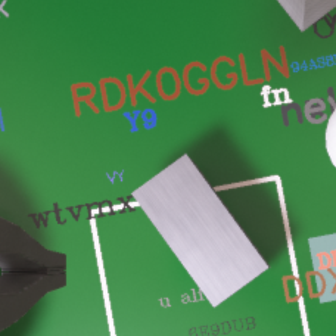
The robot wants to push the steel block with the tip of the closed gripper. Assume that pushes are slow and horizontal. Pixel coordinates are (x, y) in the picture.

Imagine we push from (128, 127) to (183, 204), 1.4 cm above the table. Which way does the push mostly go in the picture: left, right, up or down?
down

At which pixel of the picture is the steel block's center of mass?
(203, 231)

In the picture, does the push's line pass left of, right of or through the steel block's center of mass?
Through it

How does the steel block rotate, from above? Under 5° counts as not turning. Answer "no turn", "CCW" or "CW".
no turn
